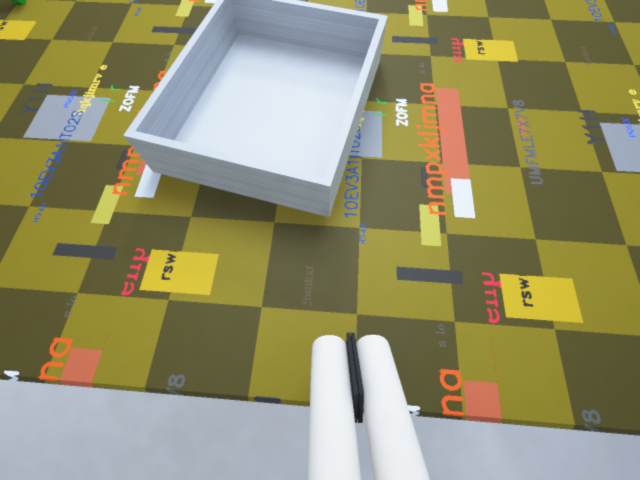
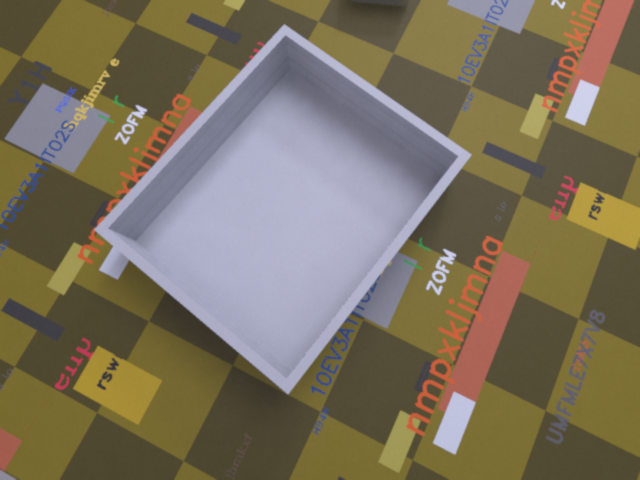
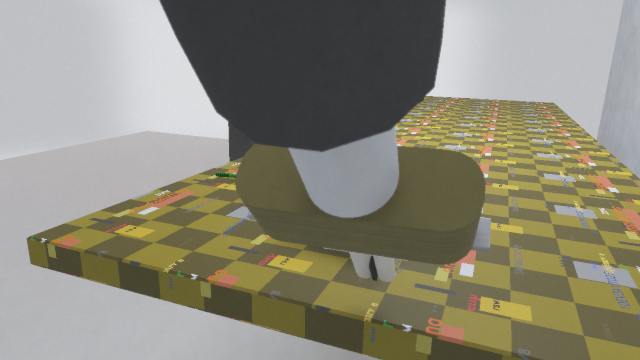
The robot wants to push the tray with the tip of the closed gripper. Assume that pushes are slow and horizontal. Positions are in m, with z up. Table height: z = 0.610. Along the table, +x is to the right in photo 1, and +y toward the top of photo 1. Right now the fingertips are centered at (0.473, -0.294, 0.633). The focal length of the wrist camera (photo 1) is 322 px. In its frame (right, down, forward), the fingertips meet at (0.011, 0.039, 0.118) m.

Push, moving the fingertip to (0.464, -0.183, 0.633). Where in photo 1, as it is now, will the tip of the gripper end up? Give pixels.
(323, 115)

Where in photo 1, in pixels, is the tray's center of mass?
(273, 99)

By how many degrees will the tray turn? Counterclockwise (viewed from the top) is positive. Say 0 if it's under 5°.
13

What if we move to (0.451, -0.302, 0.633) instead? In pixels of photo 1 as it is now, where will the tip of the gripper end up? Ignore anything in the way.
(290, 368)
